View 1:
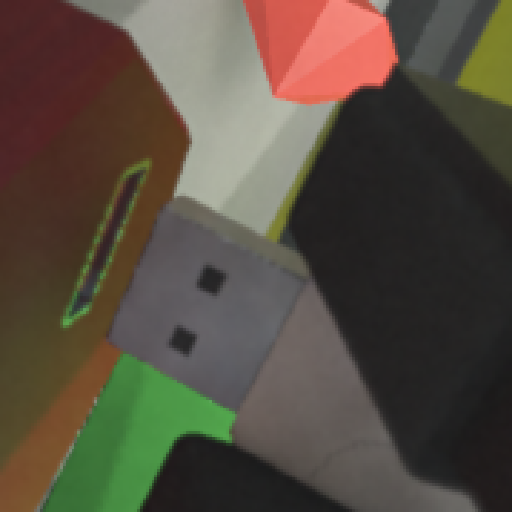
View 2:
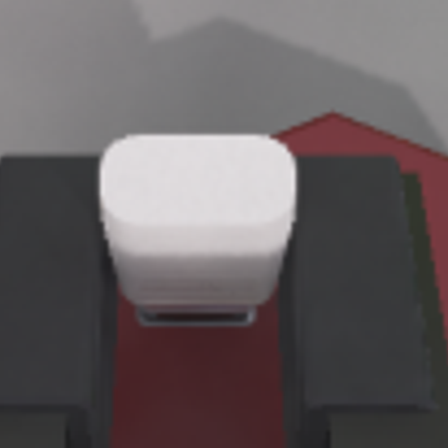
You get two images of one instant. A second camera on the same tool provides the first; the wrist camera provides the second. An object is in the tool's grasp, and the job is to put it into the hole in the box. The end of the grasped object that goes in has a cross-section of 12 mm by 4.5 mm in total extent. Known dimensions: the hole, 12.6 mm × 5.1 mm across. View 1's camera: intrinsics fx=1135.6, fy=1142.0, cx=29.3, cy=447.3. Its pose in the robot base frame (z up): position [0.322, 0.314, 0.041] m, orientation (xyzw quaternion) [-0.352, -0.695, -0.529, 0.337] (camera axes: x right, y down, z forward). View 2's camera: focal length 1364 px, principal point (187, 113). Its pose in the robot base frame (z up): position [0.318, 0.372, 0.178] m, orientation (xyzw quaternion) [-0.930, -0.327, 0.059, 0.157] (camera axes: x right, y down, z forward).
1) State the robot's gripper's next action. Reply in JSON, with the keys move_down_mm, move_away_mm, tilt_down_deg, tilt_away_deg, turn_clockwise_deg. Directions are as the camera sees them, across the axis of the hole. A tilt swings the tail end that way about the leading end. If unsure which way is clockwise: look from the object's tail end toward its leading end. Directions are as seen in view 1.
{"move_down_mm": -0.3, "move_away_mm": -0.1, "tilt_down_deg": 0, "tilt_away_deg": 0, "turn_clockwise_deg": 0}
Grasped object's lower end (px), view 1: (141, 267)
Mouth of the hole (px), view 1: (105, 244)
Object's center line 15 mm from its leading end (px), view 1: (315, 361)
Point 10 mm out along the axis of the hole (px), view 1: (217, 305)
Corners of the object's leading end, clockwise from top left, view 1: (161, 204), (181, 191), (123, 324), (102, 341)
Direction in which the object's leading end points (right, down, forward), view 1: [-0.84, -0.50, 0.21]
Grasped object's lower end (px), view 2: (197, 294)
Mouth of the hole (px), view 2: (195, 300)
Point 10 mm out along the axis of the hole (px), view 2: (195, 281)
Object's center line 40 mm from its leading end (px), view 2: (197, 199)
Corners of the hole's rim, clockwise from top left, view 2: (142, 278), (248, 278), (248, 321), (141, 321)
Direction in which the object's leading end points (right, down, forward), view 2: [0.01, 0.33, 0.94]
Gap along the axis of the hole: 3 mm
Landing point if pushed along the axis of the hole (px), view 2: (197, 300)
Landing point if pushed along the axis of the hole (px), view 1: (104, 247)
